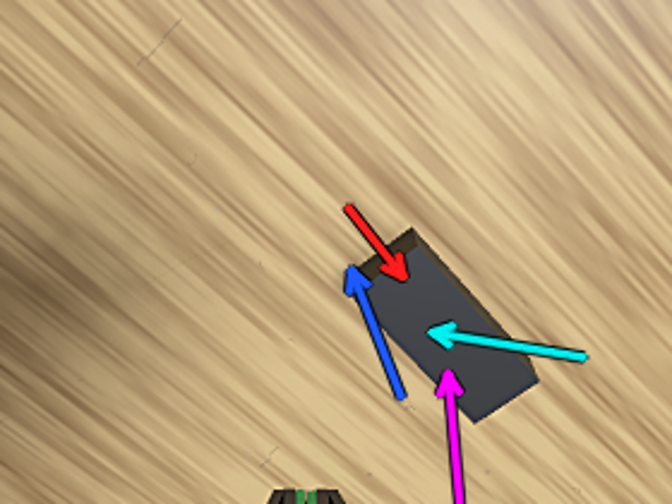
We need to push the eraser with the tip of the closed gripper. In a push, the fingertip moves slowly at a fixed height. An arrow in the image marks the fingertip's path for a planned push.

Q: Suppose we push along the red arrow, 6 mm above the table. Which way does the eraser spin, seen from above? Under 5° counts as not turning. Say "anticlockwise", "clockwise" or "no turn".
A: no turn
